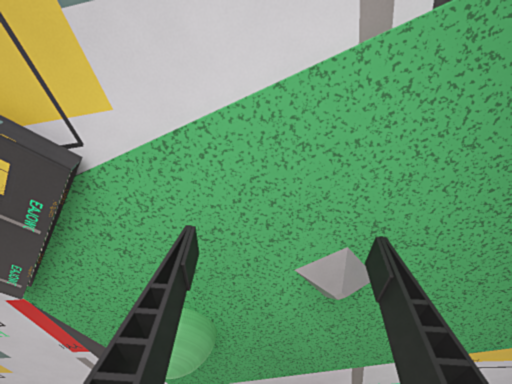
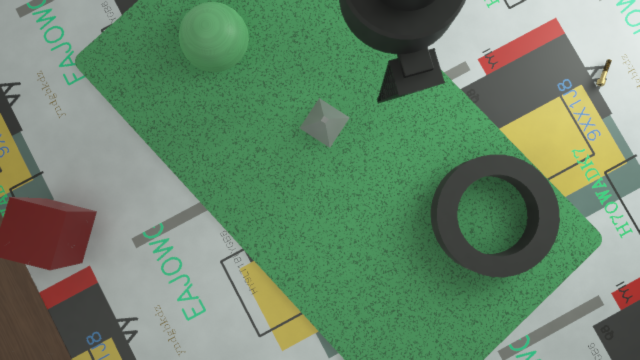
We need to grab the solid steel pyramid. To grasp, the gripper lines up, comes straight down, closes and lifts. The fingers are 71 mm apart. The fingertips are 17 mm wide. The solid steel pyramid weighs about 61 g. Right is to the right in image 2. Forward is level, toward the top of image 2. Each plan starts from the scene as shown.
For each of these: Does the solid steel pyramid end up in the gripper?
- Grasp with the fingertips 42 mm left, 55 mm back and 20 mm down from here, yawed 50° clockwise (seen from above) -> No
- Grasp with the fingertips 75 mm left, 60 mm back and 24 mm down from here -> No
